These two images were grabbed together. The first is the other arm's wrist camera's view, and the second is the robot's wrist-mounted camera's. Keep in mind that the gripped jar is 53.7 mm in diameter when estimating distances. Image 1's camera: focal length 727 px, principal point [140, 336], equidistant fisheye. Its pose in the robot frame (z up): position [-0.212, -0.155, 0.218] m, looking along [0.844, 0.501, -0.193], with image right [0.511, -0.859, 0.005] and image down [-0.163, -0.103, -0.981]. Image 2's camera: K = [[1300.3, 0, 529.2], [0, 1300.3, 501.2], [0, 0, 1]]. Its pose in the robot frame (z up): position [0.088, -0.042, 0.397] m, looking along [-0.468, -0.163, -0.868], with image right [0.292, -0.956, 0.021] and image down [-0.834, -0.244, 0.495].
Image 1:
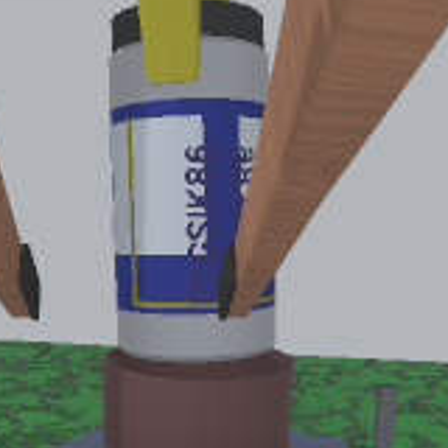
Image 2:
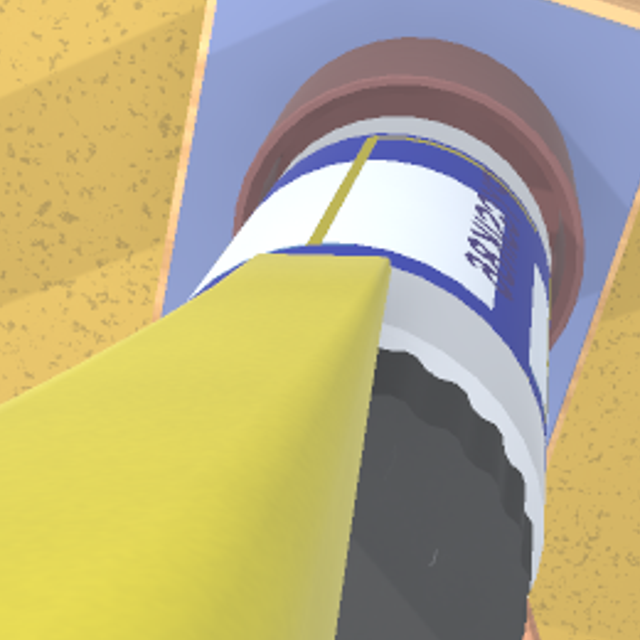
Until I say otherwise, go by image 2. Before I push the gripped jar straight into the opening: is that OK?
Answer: Not yet. Tilt the gripped jar's tail end 3° to the right, pivoting on its leading end. Then guide it straight in.
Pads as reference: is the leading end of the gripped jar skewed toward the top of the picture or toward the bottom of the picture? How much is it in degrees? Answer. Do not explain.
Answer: 2° down
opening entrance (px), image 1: [198, 357]
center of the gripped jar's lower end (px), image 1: [197, 347]
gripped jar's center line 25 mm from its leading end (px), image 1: [195, 274]
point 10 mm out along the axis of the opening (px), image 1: [199, 328]
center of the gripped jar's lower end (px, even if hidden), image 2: [405, 262]
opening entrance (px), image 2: [409, 256]
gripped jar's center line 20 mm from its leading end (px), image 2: [393, 299]
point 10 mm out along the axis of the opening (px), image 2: [406, 274]
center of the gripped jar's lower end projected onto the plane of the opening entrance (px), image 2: [406, 256]
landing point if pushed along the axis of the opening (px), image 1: [196, 356]
